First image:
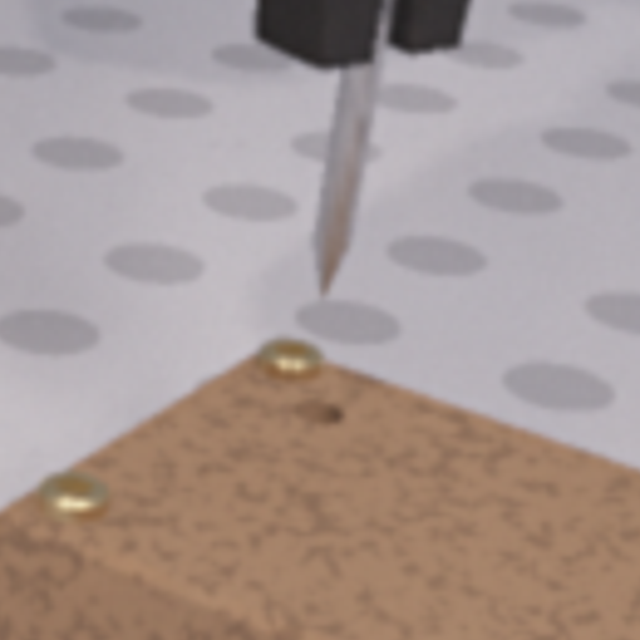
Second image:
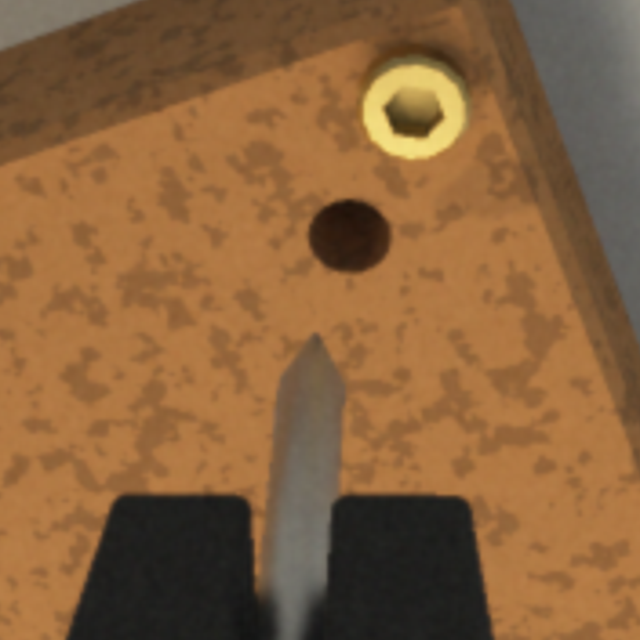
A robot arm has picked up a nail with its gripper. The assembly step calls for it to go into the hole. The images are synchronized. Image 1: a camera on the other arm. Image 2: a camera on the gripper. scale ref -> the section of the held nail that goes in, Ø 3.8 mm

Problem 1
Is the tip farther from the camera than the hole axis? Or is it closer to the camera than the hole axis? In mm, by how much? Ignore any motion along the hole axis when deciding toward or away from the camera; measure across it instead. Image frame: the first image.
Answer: Closer, 0.7 mm
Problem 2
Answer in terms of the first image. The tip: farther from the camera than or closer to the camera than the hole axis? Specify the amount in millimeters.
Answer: Closer, 0.7 mm
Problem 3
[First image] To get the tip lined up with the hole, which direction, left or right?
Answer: Right
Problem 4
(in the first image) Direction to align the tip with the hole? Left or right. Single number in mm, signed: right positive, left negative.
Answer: +1.5
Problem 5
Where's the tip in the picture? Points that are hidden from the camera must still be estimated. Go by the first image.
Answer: [322, 296]
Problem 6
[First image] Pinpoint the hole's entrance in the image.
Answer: [318, 412]
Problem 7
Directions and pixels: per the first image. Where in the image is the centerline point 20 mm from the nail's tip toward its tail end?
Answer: [356, 100]
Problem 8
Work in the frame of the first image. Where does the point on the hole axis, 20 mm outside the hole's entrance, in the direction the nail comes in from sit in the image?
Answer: [350, 228]
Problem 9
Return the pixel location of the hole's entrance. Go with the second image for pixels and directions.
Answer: [349, 236]
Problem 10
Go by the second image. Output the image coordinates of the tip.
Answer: [315, 336]
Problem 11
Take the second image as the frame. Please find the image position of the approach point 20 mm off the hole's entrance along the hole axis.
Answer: [339, 411]
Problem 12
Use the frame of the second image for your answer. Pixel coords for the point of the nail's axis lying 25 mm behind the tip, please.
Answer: [295, 598]
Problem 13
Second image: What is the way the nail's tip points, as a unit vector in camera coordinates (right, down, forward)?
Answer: [0.00, -0.62, 0.79]
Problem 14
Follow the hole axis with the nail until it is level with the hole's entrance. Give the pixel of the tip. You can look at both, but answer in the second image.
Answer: [323, 229]
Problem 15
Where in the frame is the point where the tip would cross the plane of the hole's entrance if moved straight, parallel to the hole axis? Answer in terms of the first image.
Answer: [302, 413]
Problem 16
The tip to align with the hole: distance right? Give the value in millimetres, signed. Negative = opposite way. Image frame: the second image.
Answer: +1.6
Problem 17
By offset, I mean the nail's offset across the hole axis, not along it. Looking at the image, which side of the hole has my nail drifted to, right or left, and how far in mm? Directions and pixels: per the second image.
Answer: Left, 1.6 mm
